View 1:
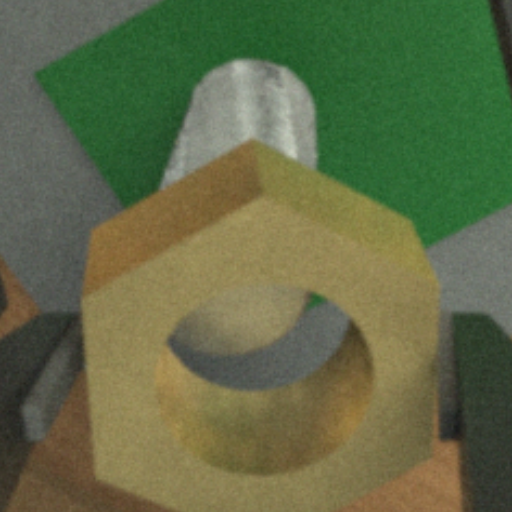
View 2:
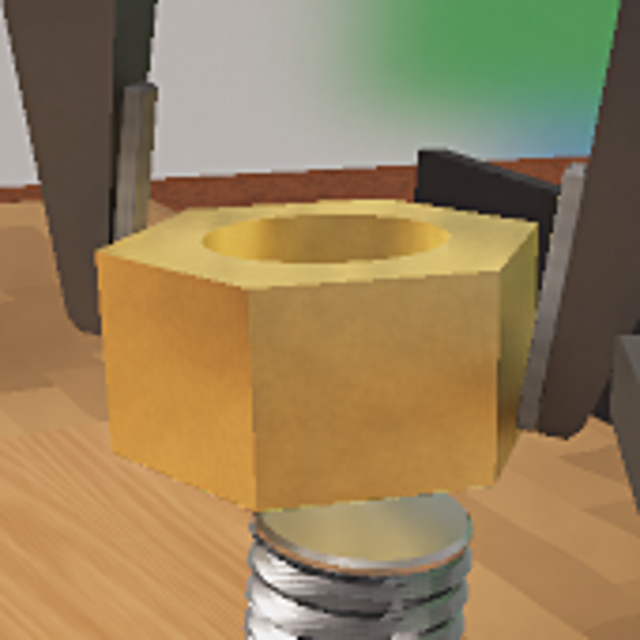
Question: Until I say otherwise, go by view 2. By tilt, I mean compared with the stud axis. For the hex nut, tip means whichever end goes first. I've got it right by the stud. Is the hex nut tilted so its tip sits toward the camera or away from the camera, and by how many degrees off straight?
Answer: Tip toward the camera, 2°

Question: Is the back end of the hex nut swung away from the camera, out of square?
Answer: Yes

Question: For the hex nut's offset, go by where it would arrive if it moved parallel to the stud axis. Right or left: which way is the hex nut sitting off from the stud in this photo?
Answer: left

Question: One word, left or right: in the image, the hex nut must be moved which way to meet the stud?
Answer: right

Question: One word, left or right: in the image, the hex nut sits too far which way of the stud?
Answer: left

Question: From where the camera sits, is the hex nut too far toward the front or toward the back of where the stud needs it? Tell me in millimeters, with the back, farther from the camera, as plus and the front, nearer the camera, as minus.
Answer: +1 mm

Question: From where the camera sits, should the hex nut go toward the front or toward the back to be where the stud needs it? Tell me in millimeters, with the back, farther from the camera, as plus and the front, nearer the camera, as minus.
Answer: -1 mm

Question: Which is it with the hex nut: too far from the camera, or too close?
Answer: Too far from the camera, 1 mm.

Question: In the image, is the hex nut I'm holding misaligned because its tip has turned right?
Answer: Yes
